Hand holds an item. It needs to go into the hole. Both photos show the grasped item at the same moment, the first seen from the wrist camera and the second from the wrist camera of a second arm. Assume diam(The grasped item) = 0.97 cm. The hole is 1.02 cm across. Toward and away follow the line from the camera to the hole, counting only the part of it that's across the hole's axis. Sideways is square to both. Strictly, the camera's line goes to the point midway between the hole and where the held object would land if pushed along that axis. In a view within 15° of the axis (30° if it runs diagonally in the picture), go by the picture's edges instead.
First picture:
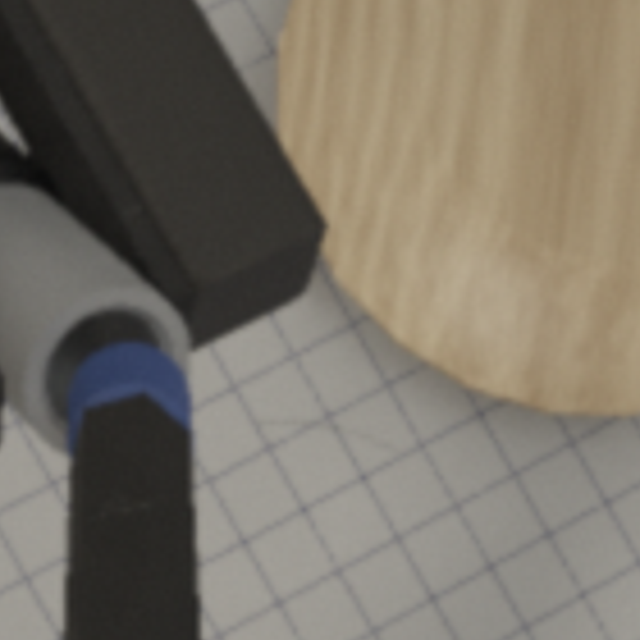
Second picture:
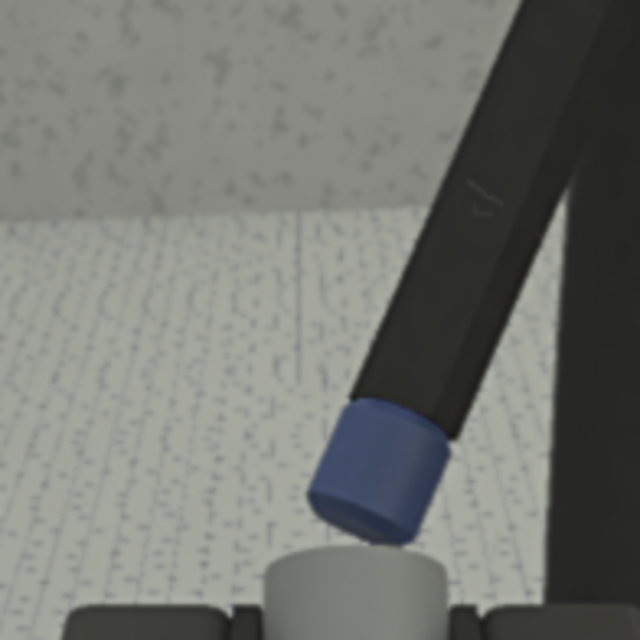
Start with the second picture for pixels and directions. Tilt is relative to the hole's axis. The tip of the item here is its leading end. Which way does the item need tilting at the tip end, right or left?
Right

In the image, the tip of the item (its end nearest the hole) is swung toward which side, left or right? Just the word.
left

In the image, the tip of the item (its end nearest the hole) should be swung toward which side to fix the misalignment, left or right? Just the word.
right

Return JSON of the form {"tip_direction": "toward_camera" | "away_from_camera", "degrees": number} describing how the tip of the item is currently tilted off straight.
{"tip_direction": "away_from_camera", "degrees": 9.7}
